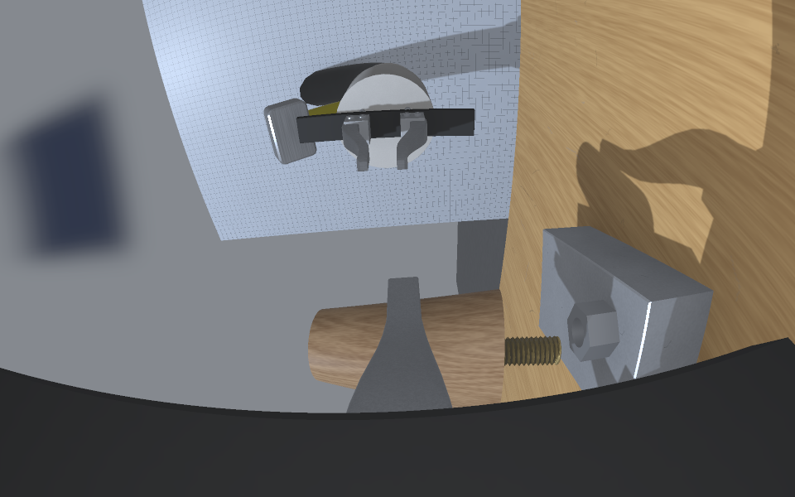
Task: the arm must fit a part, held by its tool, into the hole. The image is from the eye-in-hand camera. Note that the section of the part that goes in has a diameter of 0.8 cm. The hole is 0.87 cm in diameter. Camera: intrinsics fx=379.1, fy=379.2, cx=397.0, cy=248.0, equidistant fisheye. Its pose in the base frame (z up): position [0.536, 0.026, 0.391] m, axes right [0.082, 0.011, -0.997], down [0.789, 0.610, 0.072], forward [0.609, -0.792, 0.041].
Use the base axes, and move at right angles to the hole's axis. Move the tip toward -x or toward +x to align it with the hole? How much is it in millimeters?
+x, 2.0 mm

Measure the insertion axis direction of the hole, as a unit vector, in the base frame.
[0.00, 0.00, -1.00]

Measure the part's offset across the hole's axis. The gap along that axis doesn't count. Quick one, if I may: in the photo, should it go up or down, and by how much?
Up, 4.1 mm

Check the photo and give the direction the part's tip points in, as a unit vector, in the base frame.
[-0.03, 0.15, -0.99]

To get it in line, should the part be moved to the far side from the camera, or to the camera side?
To the far side from the camera, 5.5 mm.

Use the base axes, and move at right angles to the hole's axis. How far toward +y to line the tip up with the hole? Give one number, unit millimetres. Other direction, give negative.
-6.5

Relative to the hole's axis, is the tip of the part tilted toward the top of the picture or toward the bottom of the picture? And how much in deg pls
down, 6°

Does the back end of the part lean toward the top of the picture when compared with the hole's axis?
yes

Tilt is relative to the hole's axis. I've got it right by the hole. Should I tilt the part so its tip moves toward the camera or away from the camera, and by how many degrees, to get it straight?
Tip away from the camera, 6°

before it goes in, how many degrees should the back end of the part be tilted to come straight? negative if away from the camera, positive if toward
+6°

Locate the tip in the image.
[558, 350]

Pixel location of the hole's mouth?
[577, 332]

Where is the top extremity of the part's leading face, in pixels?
[558, 336]

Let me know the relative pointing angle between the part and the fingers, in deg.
98°

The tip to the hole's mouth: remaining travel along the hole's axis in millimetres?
8.8 mm

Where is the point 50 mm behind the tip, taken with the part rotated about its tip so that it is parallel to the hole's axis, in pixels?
[369, 367]

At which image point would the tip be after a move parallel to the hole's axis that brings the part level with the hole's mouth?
[587, 345]
